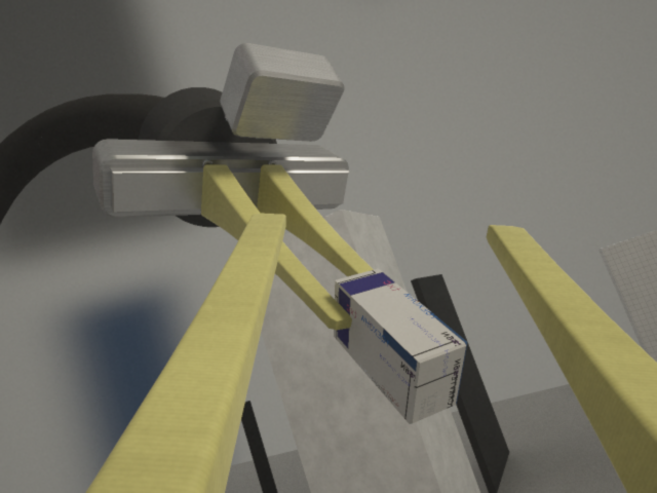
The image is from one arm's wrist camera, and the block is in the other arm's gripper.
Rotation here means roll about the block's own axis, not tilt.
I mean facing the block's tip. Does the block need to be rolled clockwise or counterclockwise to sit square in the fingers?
Clockwise
